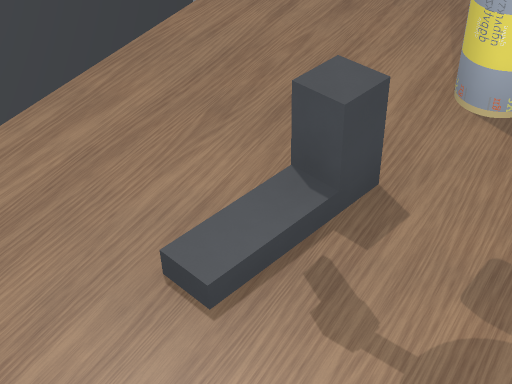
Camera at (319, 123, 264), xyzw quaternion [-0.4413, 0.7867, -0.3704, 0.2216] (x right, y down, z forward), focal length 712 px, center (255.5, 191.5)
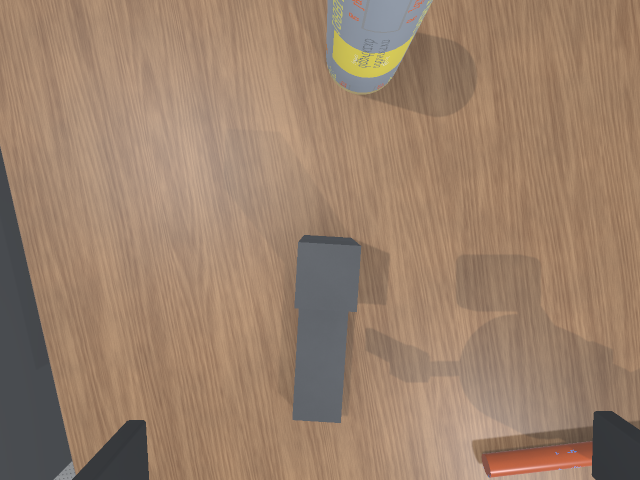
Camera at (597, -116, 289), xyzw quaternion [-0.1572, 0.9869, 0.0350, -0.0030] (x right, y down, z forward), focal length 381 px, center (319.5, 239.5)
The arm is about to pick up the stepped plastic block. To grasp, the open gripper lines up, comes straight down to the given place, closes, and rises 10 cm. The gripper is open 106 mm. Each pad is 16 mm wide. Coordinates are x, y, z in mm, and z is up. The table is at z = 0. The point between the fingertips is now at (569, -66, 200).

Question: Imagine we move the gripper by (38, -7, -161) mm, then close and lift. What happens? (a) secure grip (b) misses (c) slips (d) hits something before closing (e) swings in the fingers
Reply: a

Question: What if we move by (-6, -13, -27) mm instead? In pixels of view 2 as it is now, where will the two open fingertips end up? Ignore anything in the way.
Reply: (220, 363) and (562, 356)

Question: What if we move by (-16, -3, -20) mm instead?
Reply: (235, 415) and (598, 408)

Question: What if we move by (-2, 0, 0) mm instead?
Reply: (156, 452) and (596, 444)

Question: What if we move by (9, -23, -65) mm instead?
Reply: (215, 292) and (476, 287)

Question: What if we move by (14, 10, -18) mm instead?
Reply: (120, 428) and (487, 421)

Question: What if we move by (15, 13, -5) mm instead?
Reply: (87, 468) and (501, 460)

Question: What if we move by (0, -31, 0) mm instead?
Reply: (186, 329) and (637, 320)
